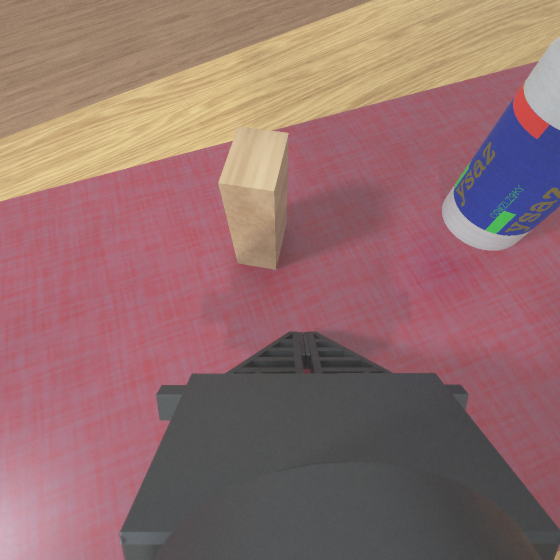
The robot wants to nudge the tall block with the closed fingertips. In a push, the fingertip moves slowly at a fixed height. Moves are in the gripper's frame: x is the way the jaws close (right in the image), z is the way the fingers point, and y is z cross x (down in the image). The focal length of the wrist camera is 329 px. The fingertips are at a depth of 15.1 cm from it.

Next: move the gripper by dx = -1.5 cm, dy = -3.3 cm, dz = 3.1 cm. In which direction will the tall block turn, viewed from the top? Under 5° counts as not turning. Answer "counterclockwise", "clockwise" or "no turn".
no turn

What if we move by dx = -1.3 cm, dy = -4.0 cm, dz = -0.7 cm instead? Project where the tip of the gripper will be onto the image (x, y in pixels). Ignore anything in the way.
(272, 257)
